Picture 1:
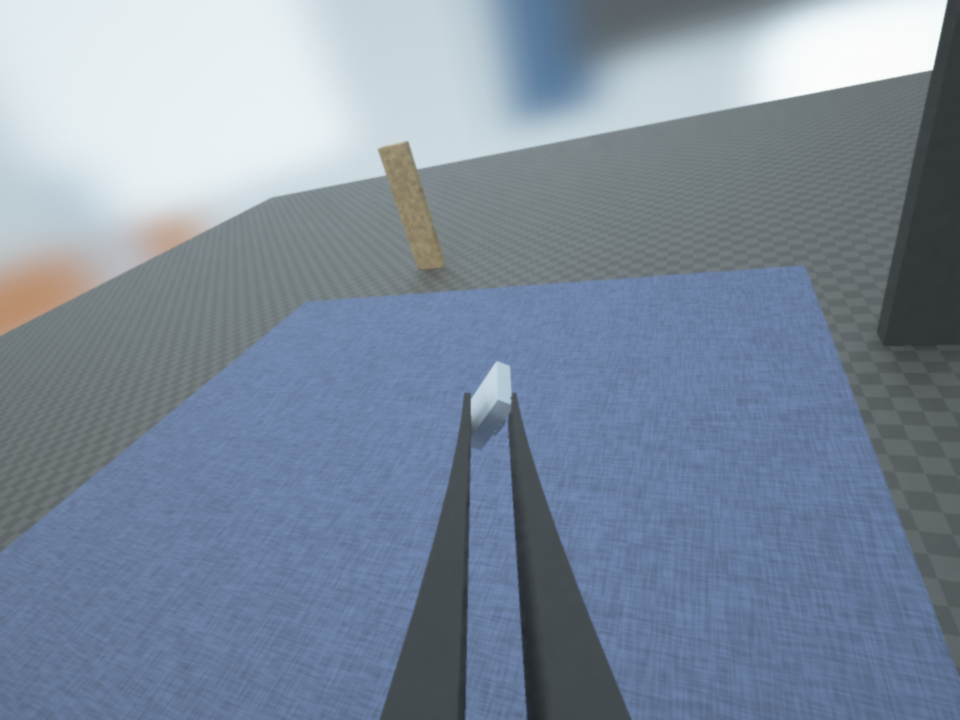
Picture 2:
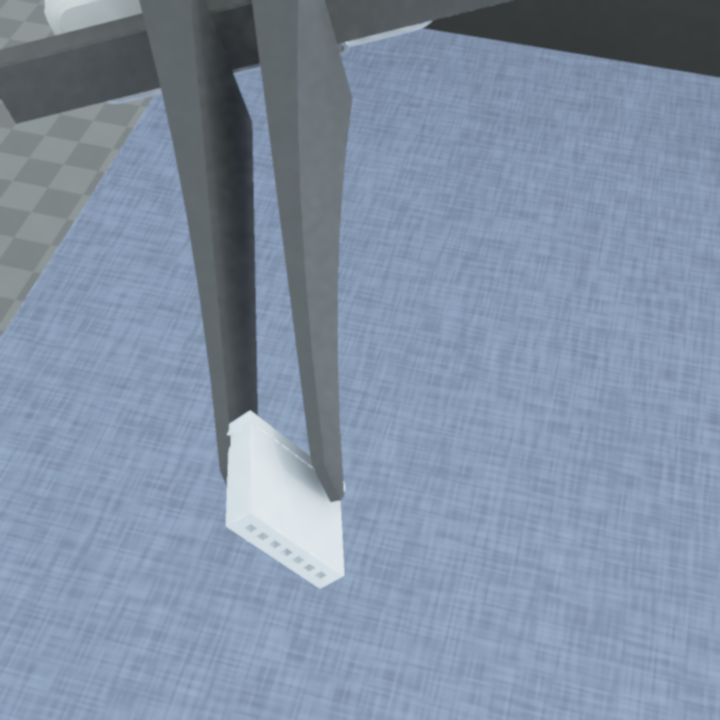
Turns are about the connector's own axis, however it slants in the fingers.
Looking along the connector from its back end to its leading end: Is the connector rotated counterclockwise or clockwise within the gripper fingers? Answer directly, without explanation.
clockwise
